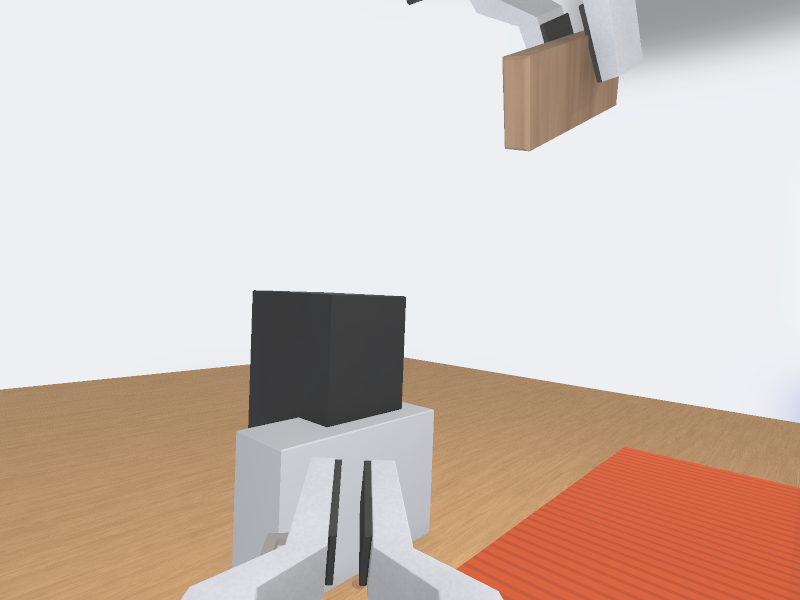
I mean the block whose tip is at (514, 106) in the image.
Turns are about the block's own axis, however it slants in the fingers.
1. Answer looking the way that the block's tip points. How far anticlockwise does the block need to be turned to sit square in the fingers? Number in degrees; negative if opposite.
-17

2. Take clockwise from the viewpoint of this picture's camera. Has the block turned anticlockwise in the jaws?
no
